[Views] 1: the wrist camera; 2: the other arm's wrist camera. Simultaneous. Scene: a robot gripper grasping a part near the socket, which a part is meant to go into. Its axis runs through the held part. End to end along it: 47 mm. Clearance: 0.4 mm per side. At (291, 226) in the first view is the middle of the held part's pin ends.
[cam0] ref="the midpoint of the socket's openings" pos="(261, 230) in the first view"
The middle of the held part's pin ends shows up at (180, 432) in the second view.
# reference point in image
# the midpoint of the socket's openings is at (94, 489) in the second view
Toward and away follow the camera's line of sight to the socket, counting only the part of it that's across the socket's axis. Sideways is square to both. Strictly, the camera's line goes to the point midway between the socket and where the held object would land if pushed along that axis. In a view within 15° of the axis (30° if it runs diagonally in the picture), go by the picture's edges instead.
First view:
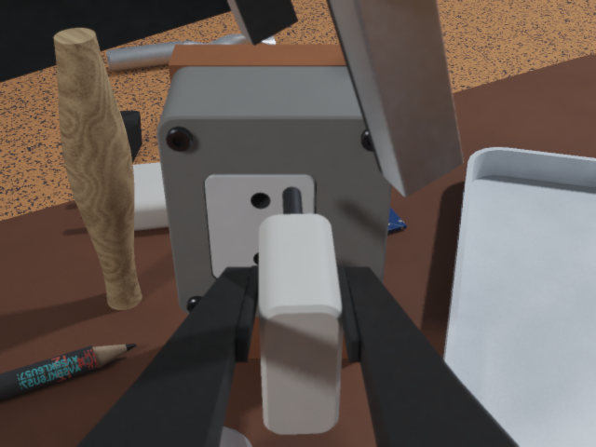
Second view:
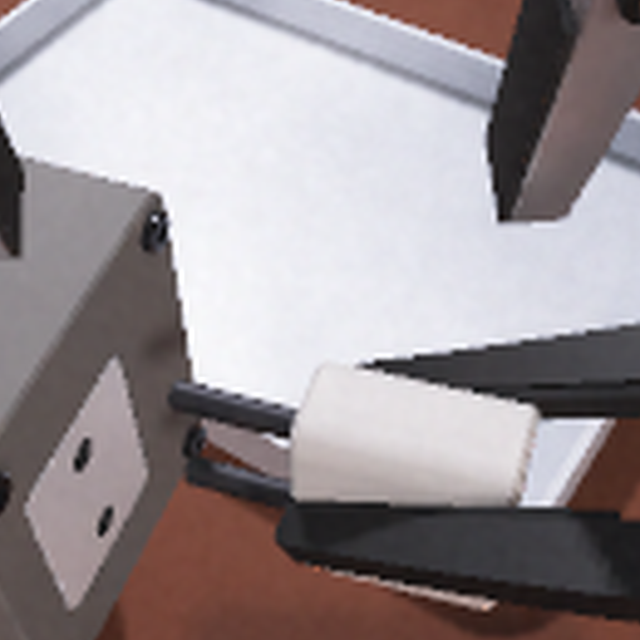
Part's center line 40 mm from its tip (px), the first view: (299, 349)
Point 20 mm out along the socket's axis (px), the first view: (258, 282)
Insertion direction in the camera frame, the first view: [0.00, -0.60, 0.80]
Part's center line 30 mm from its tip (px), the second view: (390, 487)
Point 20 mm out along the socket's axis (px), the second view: (221, 533)
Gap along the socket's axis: 11 mm
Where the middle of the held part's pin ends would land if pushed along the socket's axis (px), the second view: (107, 408)
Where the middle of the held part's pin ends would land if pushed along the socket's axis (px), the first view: (292, 198)
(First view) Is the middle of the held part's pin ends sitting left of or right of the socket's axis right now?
Right
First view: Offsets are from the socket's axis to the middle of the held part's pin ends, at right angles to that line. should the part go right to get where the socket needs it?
no
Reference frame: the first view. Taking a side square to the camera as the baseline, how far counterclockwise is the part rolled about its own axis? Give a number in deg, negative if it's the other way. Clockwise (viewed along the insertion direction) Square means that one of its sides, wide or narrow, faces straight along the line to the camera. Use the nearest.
-2.6
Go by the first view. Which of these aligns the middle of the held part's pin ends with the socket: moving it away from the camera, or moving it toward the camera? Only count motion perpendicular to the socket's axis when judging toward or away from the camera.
Away
